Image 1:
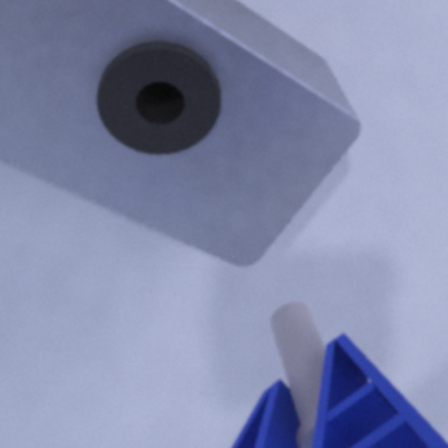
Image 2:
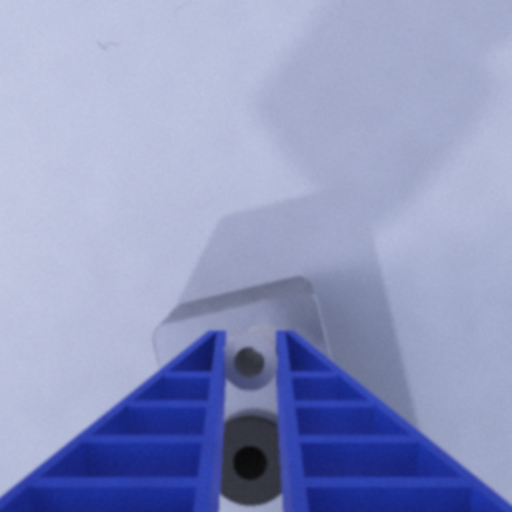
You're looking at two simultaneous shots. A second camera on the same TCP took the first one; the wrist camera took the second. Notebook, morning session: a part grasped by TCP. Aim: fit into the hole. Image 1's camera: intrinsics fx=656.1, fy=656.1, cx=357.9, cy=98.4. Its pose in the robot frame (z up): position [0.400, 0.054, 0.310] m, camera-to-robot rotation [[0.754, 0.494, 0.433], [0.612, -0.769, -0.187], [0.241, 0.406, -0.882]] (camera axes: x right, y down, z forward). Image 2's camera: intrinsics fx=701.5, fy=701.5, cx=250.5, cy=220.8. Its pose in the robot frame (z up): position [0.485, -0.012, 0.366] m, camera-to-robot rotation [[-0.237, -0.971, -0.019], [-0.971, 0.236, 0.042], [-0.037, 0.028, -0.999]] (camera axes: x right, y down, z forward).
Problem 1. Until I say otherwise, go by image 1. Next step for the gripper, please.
Tilt the part's rear end 5 degrees to the left, pivoting on its tip. Shift the part 18 mm to the left and 31 mm toward the viewer. Then slide it straight in.
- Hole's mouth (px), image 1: (160, 103)
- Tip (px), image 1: (290, 319)
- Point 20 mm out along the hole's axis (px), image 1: (157, 156)
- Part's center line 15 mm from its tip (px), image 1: (314, 386)
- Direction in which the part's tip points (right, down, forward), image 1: [-0.33, -0.39, 0.86]
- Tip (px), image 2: (263, 340)
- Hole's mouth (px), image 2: (249, 463)
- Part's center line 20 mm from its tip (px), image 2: (252, 357)
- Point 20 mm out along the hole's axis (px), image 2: (246, 497)
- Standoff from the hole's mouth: 27 mm
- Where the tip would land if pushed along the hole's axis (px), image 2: (265, 318)
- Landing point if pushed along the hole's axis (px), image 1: (271, 227)
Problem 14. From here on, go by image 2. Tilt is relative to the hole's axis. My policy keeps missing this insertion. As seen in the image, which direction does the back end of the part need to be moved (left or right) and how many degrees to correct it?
Right, 5 degrees
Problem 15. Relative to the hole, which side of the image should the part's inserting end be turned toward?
Left
